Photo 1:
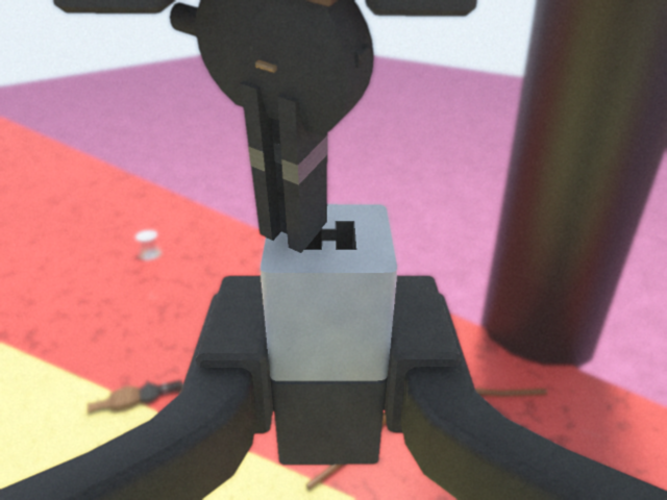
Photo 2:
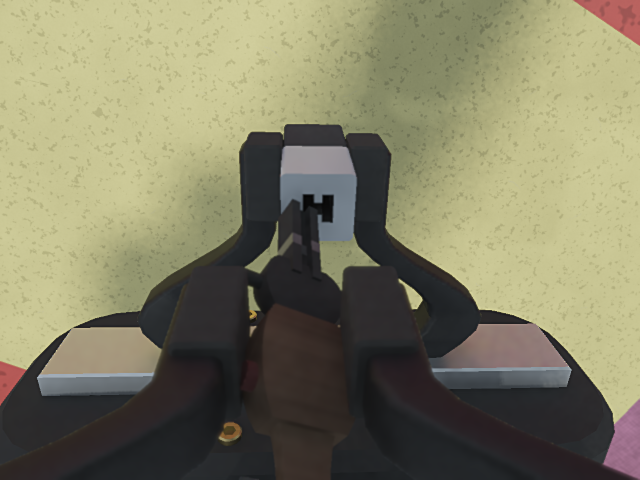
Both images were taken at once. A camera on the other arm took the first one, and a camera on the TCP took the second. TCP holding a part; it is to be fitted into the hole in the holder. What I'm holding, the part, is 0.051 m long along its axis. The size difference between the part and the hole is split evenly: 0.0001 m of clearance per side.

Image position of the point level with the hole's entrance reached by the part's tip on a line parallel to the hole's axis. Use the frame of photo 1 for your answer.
(294, 237)

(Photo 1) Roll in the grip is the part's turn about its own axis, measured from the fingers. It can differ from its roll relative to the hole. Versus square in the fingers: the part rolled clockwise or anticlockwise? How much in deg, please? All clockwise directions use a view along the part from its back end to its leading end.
30° clockwise

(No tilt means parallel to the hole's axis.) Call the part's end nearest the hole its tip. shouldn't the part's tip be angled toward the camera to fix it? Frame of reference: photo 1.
yes

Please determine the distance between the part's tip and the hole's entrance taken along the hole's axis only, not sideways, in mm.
0.9

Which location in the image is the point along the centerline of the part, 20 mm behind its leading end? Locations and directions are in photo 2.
(299, 303)

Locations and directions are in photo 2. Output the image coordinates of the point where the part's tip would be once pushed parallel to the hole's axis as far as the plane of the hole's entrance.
(297, 211)

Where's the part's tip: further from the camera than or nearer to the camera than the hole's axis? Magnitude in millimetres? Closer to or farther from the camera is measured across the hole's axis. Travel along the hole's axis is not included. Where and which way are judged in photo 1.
0.3 mm nearer

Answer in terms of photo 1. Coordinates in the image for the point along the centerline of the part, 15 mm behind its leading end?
(286, 94)

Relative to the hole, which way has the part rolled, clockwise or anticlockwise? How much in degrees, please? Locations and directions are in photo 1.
30° clockwise

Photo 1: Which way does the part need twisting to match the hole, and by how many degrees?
Counterclockwise, 30°

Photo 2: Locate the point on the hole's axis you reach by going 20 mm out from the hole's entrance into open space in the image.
(323, 271)

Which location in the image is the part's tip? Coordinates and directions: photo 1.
(293, 229)

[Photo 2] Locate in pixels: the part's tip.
(297, 213)

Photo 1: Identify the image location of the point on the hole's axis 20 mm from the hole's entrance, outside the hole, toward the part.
(328, 21)

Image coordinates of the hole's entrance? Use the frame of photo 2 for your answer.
(317, 208)

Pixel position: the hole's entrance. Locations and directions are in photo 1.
(328, 234)

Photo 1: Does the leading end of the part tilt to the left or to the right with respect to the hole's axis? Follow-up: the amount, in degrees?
0°

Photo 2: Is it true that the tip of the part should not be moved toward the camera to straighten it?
Yes
